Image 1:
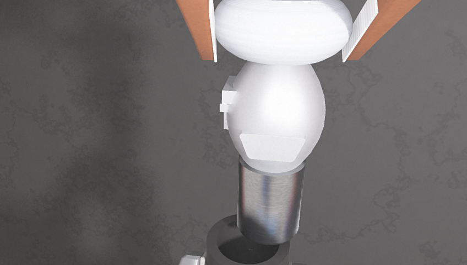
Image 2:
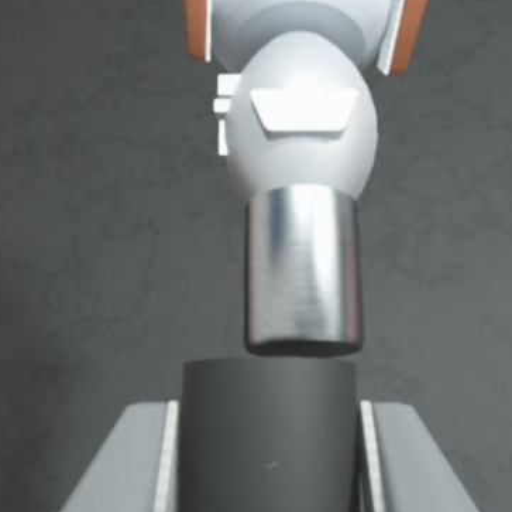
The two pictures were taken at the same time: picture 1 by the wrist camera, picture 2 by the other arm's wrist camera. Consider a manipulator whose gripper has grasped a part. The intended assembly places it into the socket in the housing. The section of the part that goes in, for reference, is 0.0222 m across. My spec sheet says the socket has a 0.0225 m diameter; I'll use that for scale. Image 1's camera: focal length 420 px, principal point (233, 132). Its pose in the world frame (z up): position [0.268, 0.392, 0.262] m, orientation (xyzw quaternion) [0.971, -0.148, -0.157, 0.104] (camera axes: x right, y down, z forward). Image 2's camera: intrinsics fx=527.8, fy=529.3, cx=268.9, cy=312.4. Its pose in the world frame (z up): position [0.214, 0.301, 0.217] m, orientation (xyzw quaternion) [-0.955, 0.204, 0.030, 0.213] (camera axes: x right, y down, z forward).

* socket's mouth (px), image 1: (248, 240)
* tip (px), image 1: (267, 225)
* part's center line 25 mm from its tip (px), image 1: (271, 165)
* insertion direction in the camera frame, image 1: [-0.02, 0.88, 0.48]
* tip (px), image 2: (303, 350)
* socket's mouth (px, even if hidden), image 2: (269, 365)
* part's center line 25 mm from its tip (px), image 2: (301, 223)
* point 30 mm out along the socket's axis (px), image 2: (269, 201)
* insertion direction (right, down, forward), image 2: [0.00, 0.98, -0.18]
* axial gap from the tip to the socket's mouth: 0.32 cm
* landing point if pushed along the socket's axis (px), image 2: (304, 368)
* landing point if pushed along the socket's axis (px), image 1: (266, 232)

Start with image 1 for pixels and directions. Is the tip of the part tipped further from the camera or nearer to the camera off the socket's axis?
nearer

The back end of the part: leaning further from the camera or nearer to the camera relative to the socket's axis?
further

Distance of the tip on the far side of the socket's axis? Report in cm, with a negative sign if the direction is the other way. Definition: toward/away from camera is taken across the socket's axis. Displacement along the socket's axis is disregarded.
0.50

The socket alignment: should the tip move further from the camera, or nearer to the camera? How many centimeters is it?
0.50 cm nearer

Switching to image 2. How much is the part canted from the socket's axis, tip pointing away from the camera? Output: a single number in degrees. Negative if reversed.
-3

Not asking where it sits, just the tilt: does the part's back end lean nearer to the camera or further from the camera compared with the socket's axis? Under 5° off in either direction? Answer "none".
none
